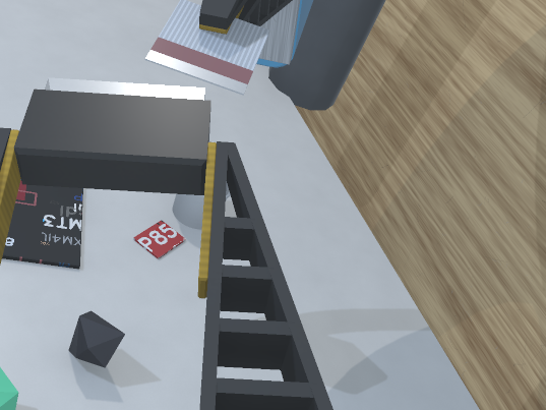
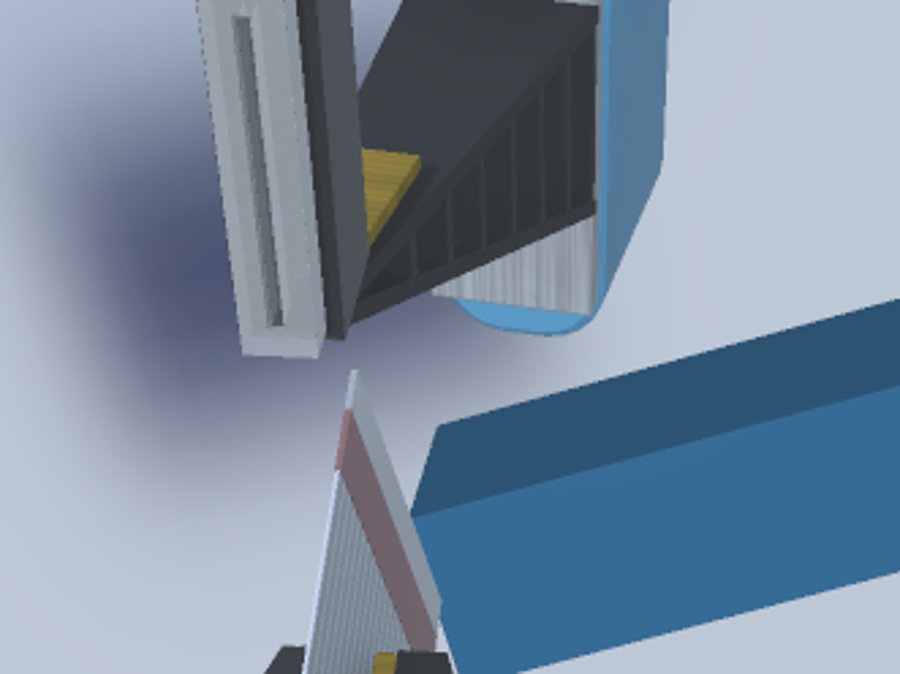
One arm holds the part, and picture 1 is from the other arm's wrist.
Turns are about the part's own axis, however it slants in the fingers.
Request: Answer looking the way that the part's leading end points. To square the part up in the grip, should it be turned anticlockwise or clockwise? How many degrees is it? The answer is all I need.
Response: 9.7 deg clockwise
